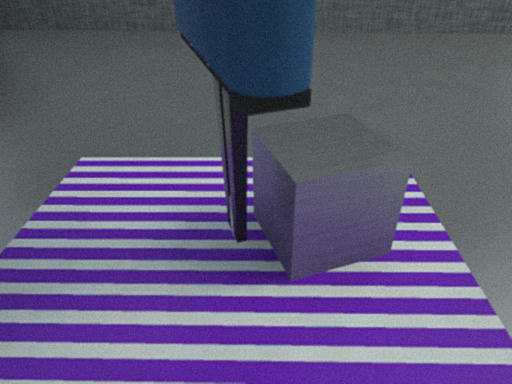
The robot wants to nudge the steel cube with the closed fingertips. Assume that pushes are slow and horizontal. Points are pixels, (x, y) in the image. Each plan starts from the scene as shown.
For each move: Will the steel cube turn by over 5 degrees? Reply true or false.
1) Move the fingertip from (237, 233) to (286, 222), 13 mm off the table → false
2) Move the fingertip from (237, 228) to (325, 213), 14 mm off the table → false
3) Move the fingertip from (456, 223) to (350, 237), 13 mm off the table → true
